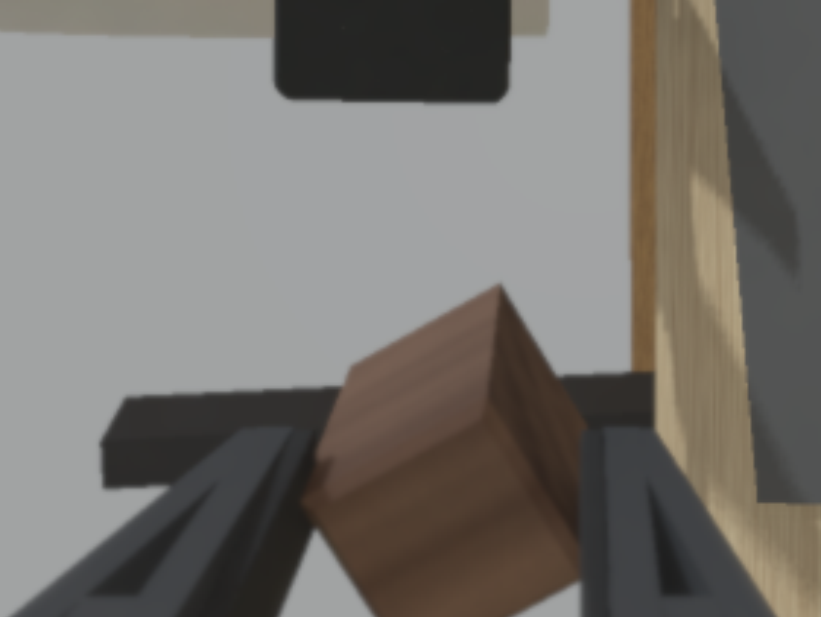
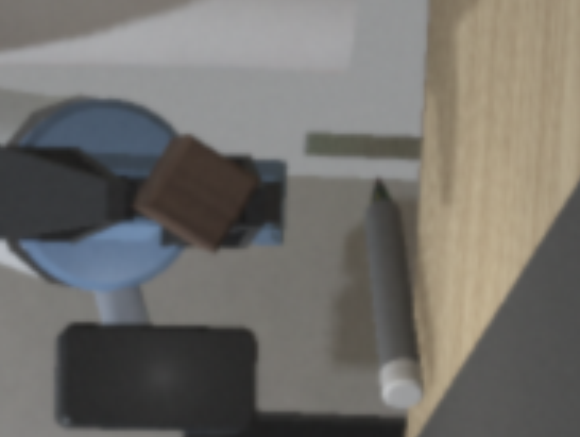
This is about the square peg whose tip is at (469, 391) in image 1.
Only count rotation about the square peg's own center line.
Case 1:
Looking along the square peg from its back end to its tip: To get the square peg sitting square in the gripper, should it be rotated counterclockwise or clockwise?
Clockwise
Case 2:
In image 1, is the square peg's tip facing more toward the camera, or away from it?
Away
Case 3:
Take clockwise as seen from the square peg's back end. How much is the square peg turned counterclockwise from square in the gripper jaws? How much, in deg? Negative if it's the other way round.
30
